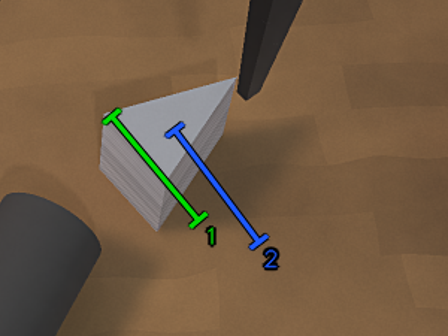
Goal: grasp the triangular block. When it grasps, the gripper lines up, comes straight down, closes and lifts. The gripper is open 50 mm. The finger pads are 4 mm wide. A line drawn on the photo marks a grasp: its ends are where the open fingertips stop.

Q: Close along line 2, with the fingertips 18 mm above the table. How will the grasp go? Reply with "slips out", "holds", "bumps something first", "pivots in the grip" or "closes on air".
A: bumps something first
